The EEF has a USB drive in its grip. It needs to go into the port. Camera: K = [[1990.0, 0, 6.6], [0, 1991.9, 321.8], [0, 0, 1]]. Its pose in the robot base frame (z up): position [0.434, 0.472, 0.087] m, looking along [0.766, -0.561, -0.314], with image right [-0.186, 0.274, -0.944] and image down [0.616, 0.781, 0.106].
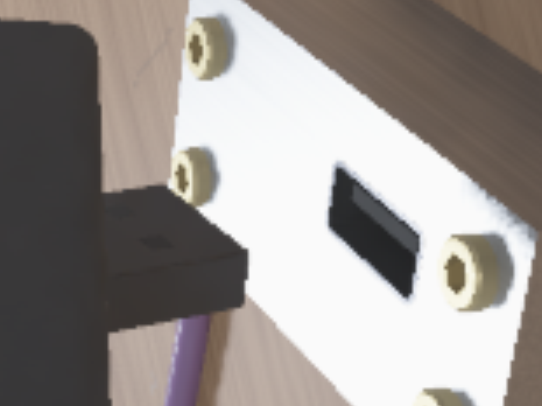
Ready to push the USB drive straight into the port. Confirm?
Not yet. Tilt the USB drive's rear end 4 degrees up in the image and 6 degrees away from the camera, pivoting on its leading end. Shift the USB drive 1.9 mm toward the camera. Then push it straight in.
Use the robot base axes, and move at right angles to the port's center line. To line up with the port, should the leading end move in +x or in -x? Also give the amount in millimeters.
-x, 1.3 mm
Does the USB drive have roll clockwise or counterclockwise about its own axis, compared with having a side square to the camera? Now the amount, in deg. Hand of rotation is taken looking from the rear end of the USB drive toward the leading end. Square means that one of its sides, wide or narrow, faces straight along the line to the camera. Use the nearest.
Clockwise, 30 degrees
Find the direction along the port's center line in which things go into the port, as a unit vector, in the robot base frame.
[0.00, 0.00, -1.00]
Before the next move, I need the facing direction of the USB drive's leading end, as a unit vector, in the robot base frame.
[0.04, -0.11, -0.99]
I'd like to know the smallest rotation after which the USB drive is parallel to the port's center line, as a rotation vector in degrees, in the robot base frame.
[7, 2, 0]
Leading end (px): (204, 243)
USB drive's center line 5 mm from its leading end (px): (143, 254)
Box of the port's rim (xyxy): [327, 162, 422, 303]
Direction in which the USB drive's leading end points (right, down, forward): [0.90, -0.17, 0.41]
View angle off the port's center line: 61 degrees
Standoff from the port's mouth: 12.4 mm
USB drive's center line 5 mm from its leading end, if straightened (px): (139, 250)
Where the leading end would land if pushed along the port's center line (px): (359, 227)
